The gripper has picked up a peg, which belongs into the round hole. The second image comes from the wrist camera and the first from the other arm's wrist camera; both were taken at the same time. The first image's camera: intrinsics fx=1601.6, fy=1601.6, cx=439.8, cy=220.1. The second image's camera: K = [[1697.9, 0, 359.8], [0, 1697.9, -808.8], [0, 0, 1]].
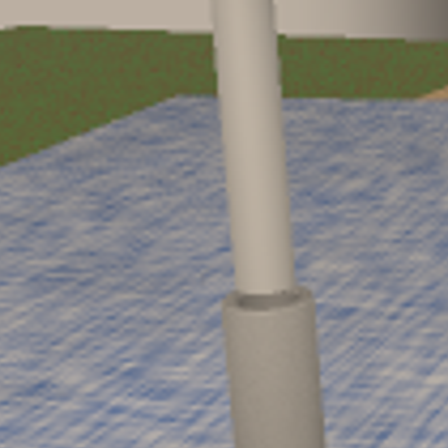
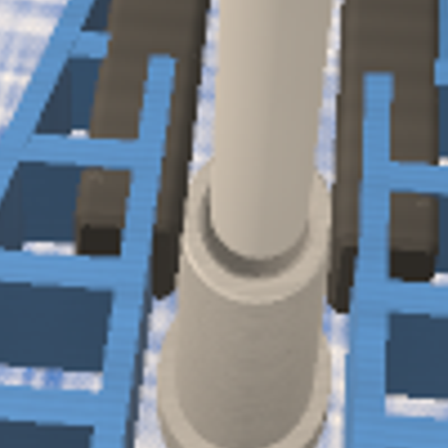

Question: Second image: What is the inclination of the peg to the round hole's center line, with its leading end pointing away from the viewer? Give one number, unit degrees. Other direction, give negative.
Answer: 0
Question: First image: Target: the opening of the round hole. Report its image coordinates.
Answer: [267, 296]
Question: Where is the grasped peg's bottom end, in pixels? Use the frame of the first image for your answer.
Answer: [265, 284]
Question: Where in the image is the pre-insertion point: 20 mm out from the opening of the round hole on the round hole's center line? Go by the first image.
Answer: [257, 184]
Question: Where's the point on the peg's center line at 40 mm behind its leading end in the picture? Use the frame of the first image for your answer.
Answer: [246, 54]
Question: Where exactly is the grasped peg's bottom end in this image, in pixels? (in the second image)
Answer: [259, 205]
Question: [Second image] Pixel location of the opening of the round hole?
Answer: [258, 216]
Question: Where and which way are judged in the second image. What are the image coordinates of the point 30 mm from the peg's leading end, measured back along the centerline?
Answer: [273, 41]
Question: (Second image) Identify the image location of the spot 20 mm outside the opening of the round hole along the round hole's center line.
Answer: [266, 112]
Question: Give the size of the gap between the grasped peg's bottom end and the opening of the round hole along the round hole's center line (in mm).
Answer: 2.1 mm
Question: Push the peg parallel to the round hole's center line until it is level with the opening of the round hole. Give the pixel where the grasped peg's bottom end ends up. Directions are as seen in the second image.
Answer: [258, 215]
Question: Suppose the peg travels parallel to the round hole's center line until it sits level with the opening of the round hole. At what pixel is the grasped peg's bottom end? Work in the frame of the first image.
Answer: [266, 296]
